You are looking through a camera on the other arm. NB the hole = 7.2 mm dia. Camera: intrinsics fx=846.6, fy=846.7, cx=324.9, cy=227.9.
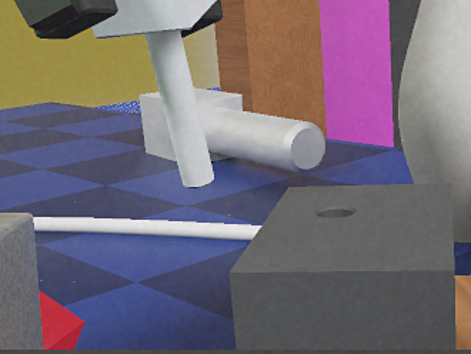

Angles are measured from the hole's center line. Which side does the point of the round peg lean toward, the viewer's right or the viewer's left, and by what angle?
The viewer's right, 6°

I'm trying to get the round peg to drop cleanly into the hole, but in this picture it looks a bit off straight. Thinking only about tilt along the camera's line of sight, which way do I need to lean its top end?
Away from the camera

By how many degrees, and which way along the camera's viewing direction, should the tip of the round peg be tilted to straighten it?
12° toward the camera

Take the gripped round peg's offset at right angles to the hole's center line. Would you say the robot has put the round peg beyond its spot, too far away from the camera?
Yes

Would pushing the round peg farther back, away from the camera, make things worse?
Yes

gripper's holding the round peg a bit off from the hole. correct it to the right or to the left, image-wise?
to the right

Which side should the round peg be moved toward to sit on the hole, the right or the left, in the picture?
right
